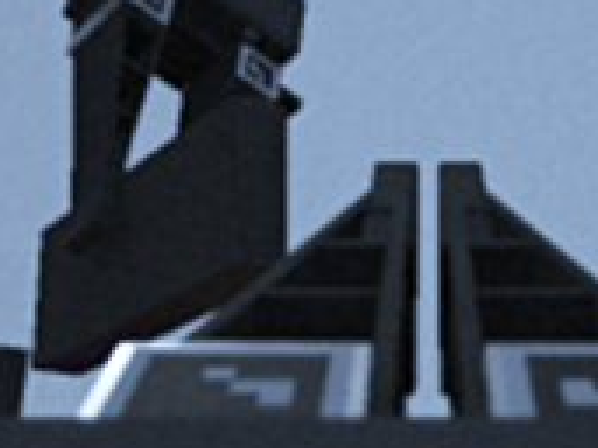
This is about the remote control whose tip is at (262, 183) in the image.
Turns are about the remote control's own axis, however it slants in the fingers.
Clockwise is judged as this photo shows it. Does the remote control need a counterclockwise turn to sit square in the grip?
no
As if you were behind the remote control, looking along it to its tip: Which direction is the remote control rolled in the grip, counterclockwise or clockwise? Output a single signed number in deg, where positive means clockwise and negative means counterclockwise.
18
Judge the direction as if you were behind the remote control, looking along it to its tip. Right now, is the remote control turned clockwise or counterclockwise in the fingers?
clockwise
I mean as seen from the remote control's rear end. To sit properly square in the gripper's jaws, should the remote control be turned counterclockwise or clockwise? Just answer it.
counterclockwise
